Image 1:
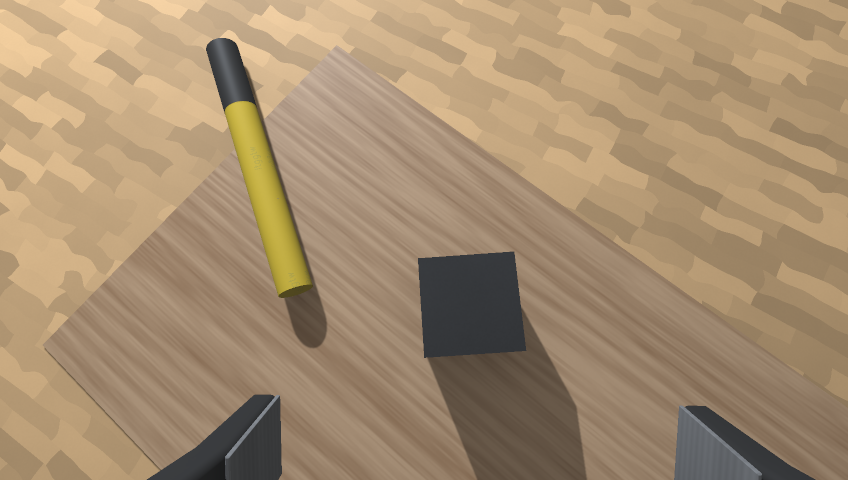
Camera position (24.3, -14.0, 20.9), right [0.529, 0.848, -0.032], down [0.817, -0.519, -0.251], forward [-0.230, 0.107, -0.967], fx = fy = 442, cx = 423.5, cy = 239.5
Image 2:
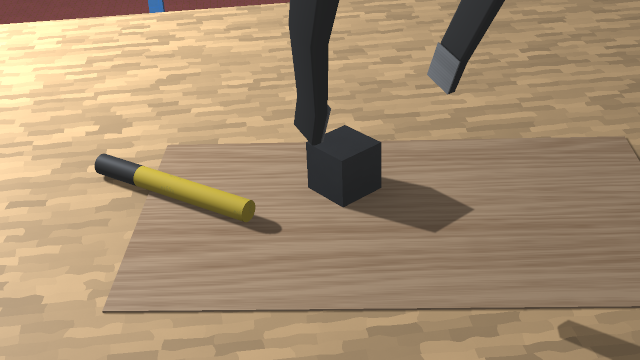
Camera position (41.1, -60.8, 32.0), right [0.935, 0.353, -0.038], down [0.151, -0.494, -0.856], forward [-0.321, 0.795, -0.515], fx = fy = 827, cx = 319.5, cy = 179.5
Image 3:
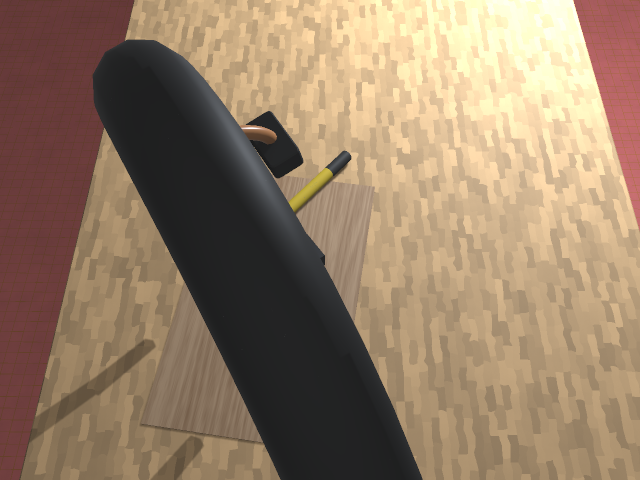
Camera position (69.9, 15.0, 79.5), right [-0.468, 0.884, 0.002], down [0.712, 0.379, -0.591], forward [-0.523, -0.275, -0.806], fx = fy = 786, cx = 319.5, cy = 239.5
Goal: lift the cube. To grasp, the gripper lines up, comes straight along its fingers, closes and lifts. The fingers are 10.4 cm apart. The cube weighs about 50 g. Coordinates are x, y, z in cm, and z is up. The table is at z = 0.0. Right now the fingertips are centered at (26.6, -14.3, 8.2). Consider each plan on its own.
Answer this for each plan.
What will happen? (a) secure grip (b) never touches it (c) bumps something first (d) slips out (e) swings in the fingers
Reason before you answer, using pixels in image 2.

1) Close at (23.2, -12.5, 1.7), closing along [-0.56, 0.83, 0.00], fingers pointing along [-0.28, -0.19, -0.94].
Open fingertips: (322, 139) and (359, 209)
Their height above the table: 1.7 cm
Way in: clear.
The fingers overlap it by 2.6 cm from their tips.
Width at the pads: 5.0 cm
Once gripped, the pads press on it head-on.
Weight: about 50 g
Center of mass: (344, 165)
The pads can hold that.
Answer: a

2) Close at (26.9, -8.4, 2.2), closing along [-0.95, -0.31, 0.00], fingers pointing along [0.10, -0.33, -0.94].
Open fingertips: (335, 147) and (476, 146)
Their height above the table: 2.2 cm
Way in: a finger hits the cube at (334, 129).
Answer: c
